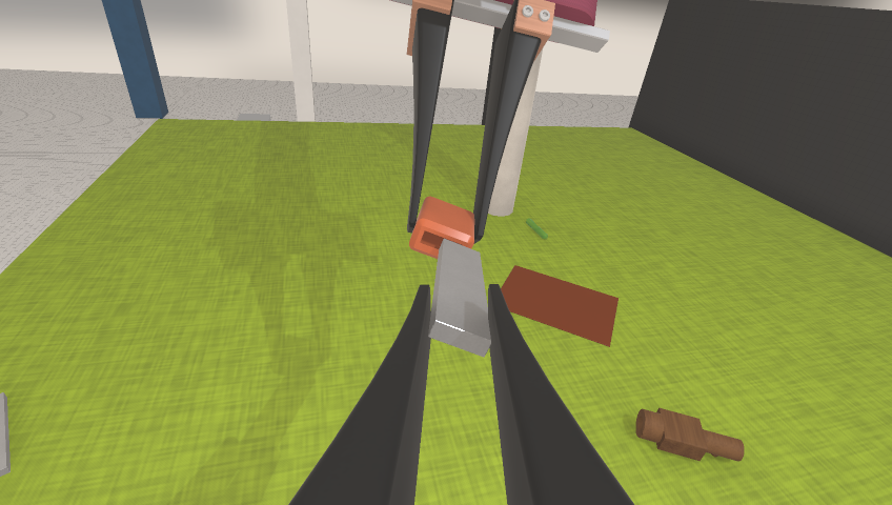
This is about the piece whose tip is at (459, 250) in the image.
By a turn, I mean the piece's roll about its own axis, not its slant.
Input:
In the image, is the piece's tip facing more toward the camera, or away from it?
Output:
away

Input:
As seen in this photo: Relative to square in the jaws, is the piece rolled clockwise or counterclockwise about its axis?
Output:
clockwise

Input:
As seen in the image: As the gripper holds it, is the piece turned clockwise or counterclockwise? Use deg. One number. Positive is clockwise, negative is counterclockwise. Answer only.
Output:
22.9

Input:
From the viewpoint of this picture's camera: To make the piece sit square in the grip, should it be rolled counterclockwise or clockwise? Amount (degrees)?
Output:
counterclockwise, 22.9 degrees
